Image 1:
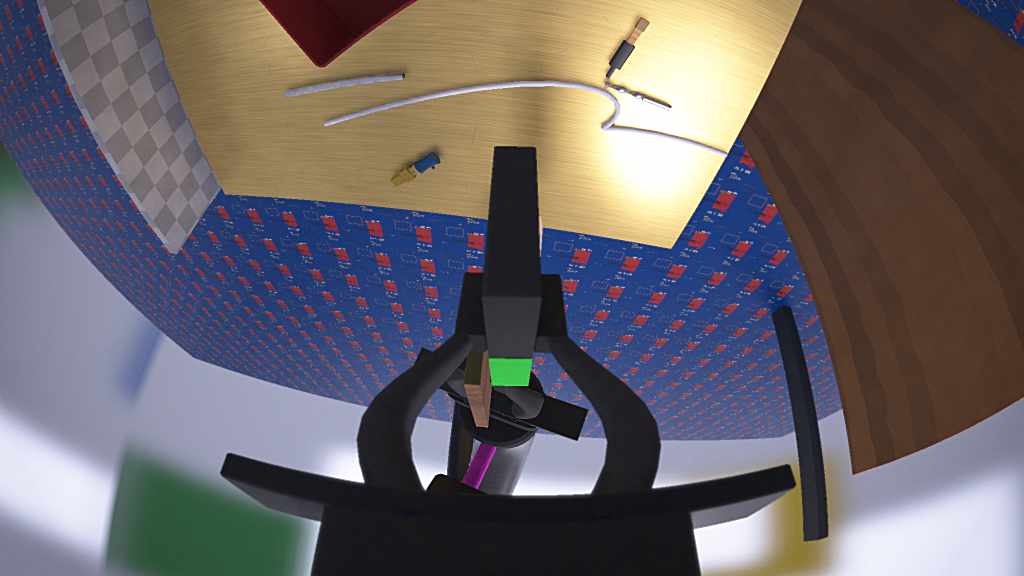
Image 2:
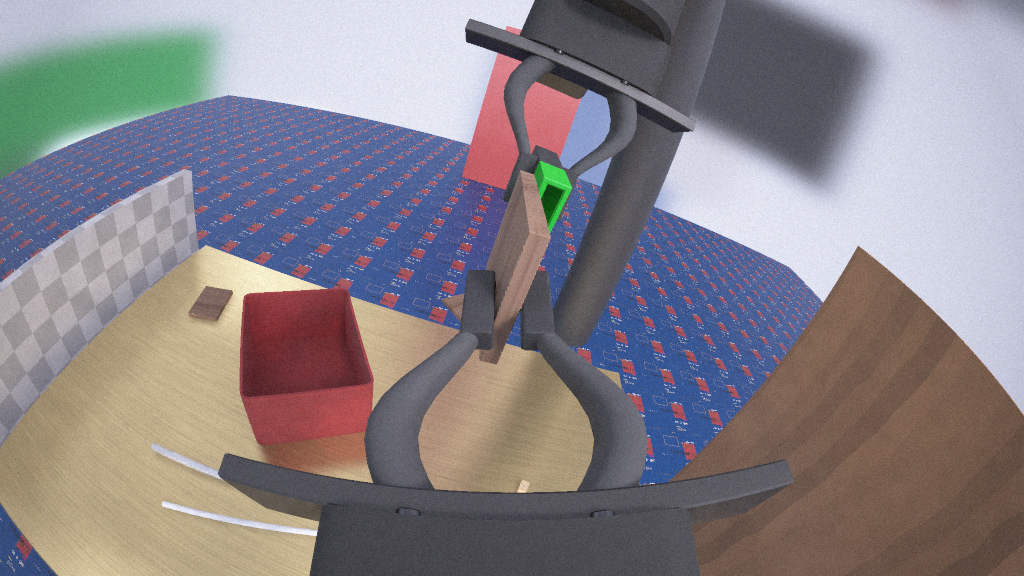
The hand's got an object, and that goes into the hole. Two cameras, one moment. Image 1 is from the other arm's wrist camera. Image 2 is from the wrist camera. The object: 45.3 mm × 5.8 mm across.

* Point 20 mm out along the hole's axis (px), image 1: (510, 342)
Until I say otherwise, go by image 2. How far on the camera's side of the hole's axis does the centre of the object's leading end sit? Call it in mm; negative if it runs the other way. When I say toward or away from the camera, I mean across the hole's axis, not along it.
+7.8
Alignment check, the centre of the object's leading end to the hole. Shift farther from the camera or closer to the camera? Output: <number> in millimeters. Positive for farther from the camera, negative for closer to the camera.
+7.8
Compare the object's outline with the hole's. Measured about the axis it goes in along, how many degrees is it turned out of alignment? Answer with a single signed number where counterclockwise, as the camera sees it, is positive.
+3 degrees
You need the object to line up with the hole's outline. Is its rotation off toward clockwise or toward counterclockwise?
It's off toward counterclockwise.
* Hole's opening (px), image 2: (533, 235)
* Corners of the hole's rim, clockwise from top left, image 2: (547, 185), (563, 191), (520, 281), (505, 276)
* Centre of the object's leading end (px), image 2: (509, 222)
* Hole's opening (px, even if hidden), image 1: (511, 320)
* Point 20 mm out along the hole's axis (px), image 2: (535, 259)
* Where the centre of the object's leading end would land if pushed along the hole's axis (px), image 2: (509, 220)
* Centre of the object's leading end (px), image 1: (478, 328)
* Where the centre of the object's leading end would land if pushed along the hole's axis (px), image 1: (478, 326)
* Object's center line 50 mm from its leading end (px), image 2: (510, 285)
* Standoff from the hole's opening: 1.8 mm
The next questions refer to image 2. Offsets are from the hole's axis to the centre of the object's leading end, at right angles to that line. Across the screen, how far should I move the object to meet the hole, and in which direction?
9.9 mm to the right
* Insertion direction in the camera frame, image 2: [-0.01, -0.55, 0.83]
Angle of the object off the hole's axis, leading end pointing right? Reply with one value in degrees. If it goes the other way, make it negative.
-1
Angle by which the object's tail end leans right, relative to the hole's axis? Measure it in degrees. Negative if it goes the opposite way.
+1
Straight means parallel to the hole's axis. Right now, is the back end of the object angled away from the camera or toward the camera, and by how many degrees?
Toward the camera, 2 degrees
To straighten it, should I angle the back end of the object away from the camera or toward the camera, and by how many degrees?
Away from the camera, 2 degrees
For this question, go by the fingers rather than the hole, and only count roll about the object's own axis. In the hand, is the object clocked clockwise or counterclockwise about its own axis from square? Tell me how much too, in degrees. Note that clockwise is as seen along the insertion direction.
Clockwise, 18°
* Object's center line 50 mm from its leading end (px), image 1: (485, 377)
